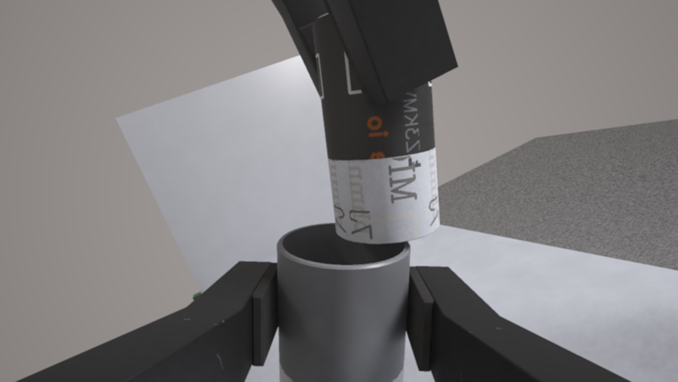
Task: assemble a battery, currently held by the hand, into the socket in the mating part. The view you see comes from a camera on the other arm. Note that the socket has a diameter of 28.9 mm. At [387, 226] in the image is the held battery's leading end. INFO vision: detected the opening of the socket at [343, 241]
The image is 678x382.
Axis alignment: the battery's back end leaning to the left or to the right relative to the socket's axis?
Left
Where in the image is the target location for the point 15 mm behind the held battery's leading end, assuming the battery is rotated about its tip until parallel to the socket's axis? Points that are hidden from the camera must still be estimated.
[389, 168]
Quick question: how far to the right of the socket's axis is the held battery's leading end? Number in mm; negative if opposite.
11
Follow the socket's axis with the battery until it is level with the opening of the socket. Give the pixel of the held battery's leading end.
[386, 232]
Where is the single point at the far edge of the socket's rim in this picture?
[347, 223]
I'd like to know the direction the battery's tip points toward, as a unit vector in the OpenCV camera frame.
[0.11, 0.97, 0.21]
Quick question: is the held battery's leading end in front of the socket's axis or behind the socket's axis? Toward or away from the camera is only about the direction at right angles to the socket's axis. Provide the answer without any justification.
Behind
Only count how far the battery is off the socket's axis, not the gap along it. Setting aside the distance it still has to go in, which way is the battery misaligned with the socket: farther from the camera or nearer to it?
Farther
